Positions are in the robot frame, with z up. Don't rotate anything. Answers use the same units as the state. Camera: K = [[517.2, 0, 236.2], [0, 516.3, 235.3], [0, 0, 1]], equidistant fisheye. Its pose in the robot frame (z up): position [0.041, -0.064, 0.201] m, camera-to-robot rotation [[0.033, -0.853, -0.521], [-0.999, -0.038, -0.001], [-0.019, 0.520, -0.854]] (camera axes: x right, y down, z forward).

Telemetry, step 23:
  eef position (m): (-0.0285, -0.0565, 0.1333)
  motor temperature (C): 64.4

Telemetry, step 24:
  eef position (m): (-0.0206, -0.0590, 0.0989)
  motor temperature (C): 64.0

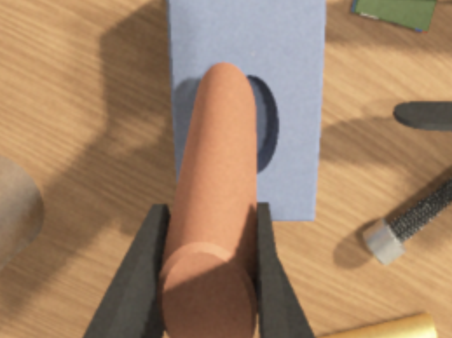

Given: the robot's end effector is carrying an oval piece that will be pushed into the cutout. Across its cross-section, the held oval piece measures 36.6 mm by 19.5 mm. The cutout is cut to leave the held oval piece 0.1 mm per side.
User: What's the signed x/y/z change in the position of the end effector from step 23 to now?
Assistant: (0.0079, -0.0025, -0.0344)
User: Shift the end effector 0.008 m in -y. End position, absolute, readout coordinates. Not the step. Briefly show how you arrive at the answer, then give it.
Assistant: Now at (-0.0206, -0.0590, 0.0989)
Move by (0.0000, -0.0080, 0.0000)
x: -0.0206 + 0.0000 = -0.0206
y: -0.0590 - 0.0080 = -0.0670
z: 0.0989 + 0.0000 = 0.0989
So: (-0.0206, -0.0670, 0.0989)
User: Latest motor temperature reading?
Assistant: 64.0 C
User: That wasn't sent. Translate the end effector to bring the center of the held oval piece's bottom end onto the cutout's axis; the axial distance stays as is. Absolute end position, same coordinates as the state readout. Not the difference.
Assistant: (-0.0275, -0.0673, 0.0989)
